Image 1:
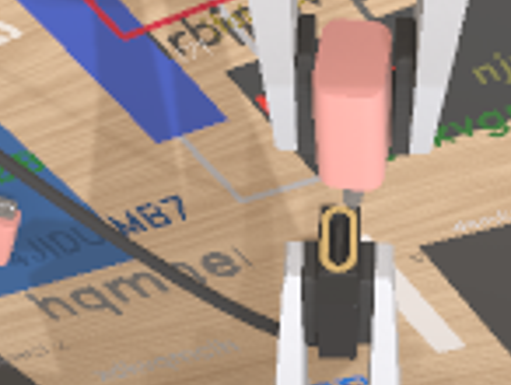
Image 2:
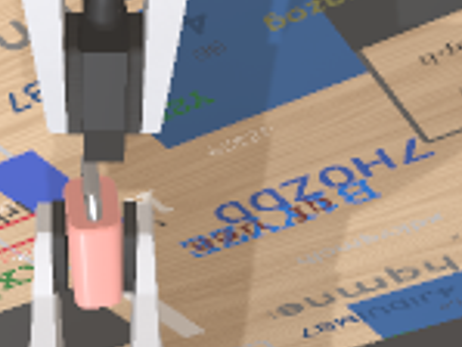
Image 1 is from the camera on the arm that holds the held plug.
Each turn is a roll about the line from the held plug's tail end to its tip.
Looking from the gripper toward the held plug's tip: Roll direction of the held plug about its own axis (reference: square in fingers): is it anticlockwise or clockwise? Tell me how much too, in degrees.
clockwise, 7.0°
